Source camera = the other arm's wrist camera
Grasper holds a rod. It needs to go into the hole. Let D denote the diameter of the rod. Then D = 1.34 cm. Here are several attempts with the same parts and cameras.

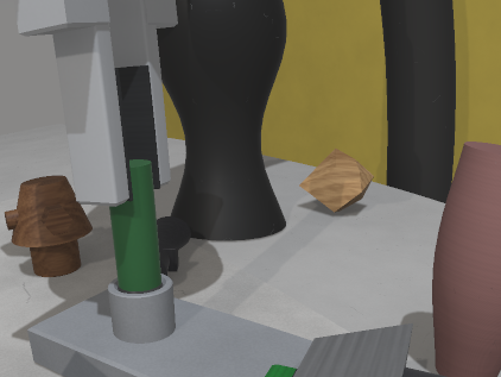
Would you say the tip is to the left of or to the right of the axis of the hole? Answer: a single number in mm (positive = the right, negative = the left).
0

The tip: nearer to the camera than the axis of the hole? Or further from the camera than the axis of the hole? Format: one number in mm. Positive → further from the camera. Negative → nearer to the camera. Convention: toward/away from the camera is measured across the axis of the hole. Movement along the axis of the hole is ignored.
0

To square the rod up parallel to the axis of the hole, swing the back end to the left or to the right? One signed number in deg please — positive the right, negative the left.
0
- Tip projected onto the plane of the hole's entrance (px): [140, 283]

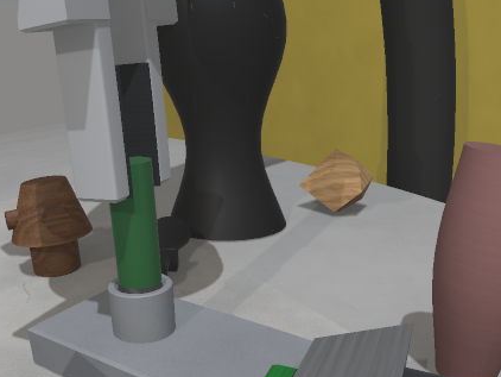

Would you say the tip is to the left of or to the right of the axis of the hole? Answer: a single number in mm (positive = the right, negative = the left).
0

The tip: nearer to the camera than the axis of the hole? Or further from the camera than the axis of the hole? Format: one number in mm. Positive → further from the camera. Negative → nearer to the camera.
0

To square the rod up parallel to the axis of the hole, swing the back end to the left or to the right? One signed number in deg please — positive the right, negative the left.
0
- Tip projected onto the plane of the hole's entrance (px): [140, 283]

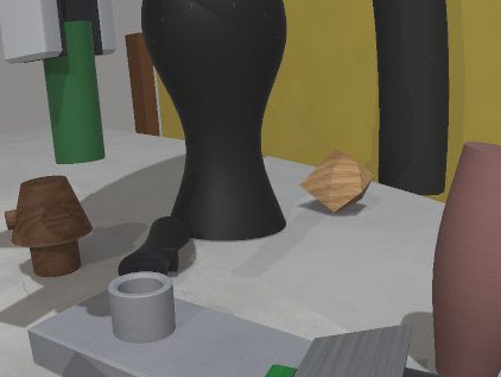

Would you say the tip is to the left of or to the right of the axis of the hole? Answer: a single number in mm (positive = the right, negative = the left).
-13

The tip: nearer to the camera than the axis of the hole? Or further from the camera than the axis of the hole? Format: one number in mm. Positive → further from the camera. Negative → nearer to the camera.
-8

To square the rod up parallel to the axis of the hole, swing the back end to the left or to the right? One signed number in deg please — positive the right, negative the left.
-1
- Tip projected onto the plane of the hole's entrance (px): [99, 298]

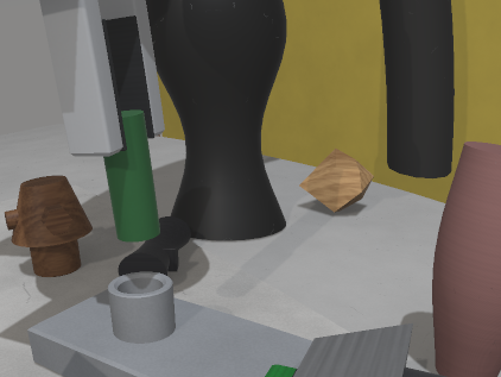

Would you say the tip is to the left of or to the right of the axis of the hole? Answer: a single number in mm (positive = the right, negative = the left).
1

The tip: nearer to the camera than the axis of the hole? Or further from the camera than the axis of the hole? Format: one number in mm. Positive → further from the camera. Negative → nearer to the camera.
5

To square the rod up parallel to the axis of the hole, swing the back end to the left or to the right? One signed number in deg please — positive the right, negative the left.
3
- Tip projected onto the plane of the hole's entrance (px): [142, 277]

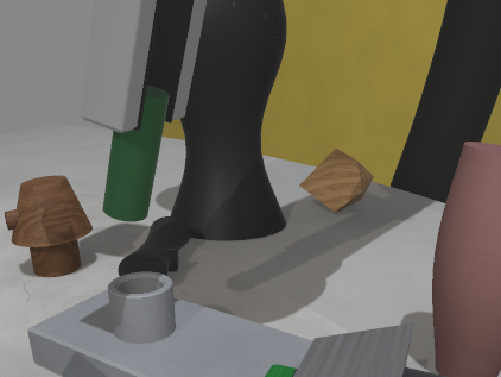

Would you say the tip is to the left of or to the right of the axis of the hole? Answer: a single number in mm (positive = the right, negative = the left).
-2

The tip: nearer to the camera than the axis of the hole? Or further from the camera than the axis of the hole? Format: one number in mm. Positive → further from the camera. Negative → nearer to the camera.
1

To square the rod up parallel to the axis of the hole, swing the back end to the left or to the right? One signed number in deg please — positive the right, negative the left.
-13
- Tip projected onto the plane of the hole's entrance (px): [132, 282]

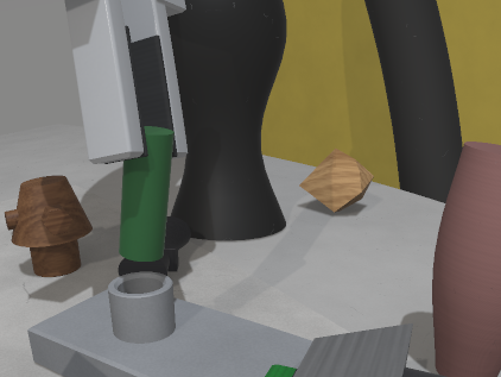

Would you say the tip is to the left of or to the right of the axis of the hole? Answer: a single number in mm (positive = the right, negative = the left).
1

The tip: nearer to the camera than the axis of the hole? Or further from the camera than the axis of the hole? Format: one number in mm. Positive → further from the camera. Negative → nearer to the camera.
-1

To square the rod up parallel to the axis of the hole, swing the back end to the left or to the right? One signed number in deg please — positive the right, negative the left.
-9
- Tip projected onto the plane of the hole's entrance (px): [144, 284]

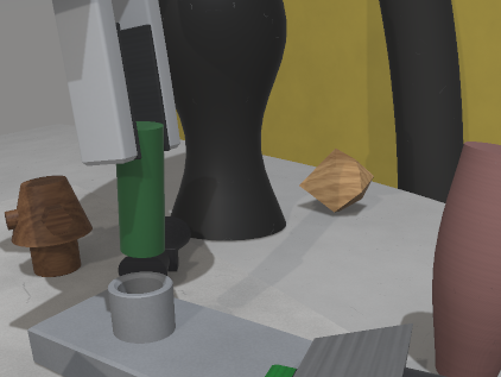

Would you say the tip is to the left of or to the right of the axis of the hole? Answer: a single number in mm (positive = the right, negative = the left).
2

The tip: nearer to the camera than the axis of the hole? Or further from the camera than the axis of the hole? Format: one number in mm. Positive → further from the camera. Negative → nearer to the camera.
-1

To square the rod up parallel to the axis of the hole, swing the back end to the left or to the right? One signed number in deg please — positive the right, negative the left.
-4
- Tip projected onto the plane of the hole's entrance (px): [145, 284]

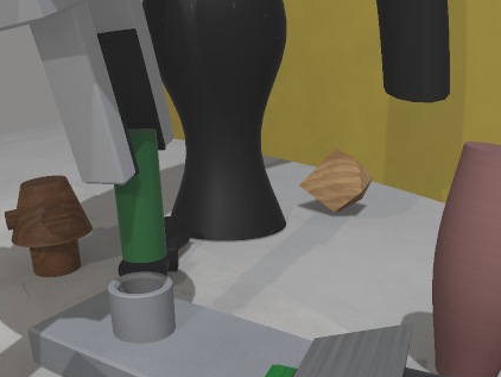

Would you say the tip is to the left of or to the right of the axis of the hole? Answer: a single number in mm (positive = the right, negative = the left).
2

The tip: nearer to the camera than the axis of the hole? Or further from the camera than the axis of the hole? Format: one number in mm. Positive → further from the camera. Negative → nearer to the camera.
-1

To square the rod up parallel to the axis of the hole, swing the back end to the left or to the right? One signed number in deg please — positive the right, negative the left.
0
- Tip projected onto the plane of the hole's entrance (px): [147, 284]
